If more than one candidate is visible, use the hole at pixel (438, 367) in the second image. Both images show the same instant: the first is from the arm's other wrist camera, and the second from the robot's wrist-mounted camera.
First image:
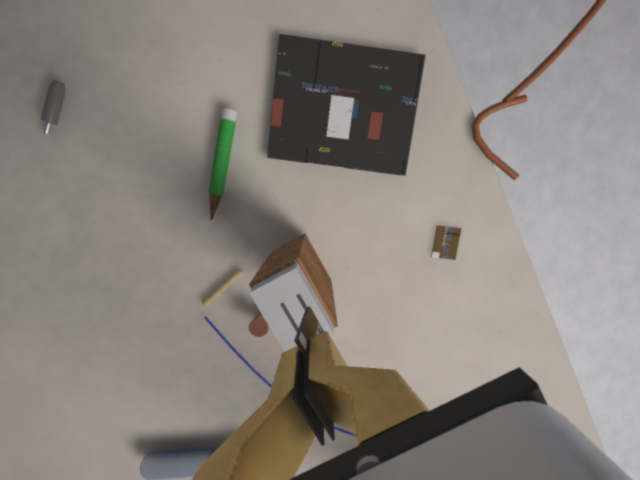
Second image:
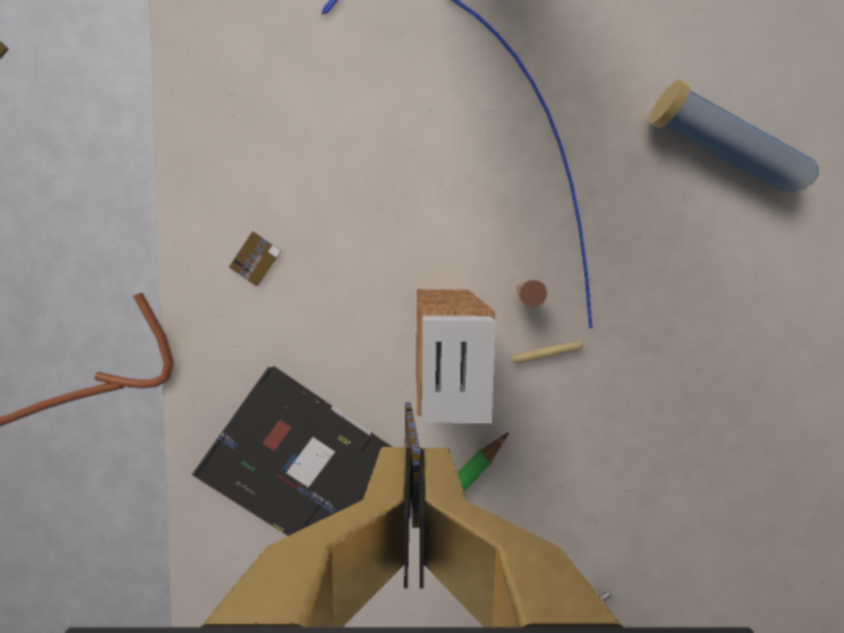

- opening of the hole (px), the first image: (307, 310)
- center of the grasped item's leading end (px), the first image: (320, 329)
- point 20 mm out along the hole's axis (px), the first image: (306, 324)
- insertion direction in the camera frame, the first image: [-0.01, -0.17, 0.99]
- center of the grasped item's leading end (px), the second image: (407, 434)
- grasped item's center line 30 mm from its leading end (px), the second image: (415, 485)
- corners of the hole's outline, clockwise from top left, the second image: (436, 341), (441, 341), (440, 392), (435, 392)
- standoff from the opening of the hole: 56.7 mm
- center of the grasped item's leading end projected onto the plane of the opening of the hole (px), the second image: (409, 383)
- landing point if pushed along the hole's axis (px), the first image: (320, 289)

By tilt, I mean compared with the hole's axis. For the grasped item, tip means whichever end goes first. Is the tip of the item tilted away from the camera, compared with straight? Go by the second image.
No

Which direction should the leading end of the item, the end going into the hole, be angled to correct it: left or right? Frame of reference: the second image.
right

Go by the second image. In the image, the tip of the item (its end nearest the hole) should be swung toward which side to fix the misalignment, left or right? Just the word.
right

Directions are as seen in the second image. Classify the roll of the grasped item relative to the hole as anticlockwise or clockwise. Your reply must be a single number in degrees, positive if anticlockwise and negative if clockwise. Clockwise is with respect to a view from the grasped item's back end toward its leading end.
0

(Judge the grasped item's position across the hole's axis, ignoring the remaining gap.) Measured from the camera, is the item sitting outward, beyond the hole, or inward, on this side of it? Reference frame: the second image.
Outward

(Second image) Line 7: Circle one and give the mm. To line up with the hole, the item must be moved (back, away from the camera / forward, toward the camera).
Forward, toward the camera, 7.0 mm

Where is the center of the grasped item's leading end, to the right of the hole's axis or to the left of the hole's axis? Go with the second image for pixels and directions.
left

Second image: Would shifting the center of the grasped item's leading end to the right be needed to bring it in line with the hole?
yes

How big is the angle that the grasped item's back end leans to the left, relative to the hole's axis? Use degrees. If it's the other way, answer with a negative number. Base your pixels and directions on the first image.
6

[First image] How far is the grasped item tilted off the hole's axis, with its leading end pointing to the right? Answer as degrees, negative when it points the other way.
6

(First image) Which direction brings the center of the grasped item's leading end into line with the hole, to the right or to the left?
left

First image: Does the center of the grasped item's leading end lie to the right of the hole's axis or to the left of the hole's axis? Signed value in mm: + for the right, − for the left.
7.4
